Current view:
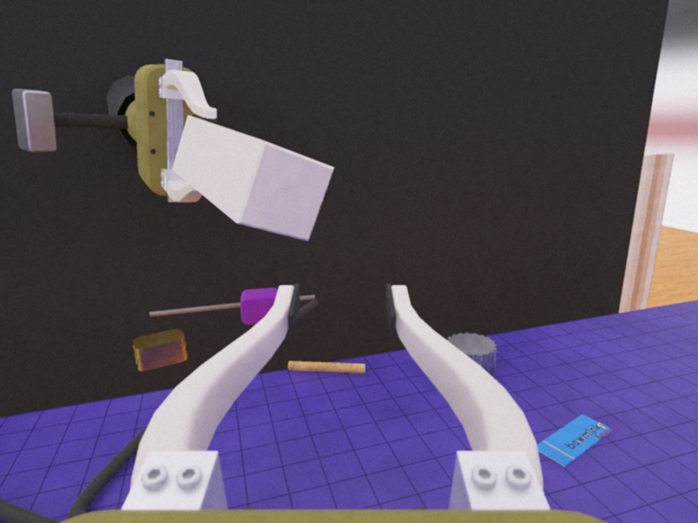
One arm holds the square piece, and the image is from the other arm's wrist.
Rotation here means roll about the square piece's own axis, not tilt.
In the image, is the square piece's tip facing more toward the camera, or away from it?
toward
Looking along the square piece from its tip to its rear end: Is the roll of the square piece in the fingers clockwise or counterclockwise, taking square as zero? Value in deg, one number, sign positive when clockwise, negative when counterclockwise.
16
